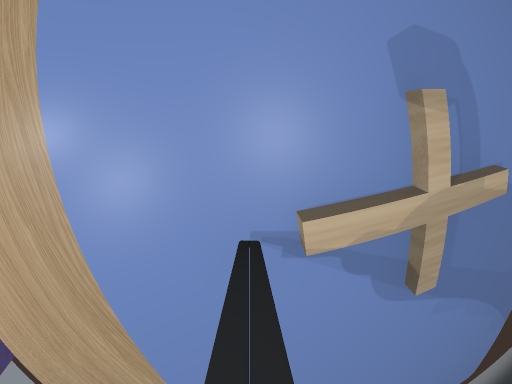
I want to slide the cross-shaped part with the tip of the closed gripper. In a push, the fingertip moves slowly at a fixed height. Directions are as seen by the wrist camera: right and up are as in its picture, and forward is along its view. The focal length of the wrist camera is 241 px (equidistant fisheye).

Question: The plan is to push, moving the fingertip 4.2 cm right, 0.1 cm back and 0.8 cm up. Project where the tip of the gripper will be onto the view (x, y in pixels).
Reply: (335, 225)

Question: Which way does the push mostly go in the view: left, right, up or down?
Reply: right

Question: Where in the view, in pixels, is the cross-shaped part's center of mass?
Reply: (431, 201)

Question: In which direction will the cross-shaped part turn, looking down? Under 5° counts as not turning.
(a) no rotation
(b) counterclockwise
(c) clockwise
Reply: a
